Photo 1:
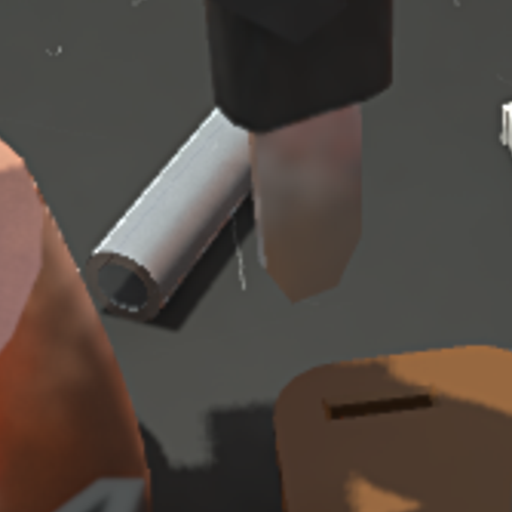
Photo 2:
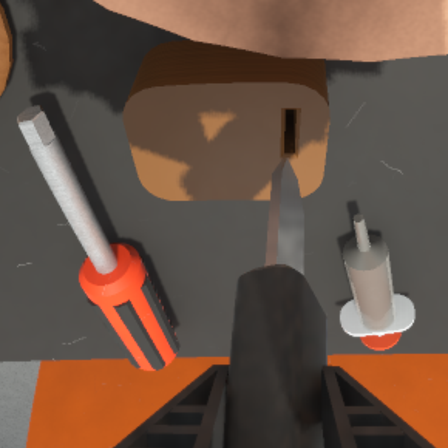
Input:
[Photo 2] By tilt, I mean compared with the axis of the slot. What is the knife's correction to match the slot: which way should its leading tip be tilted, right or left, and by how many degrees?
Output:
Left, 2 degrees
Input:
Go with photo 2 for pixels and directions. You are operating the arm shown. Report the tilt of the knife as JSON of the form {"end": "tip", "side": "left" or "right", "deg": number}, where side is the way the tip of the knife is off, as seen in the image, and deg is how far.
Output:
{"end": "tip", "side": "right", "deg": 2}
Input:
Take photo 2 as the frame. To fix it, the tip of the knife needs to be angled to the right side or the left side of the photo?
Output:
It needs to be angled to the left side.
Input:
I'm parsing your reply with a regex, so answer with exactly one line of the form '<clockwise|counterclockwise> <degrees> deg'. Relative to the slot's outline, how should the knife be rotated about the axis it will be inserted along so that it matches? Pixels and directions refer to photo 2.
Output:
clockwise 20 deg
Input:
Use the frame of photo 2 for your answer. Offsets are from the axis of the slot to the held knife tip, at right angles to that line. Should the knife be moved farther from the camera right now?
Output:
Yes
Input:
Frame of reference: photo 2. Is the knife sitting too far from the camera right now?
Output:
No
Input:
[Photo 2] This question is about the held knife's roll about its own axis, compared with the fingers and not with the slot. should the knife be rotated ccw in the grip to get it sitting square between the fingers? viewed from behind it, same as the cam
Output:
no
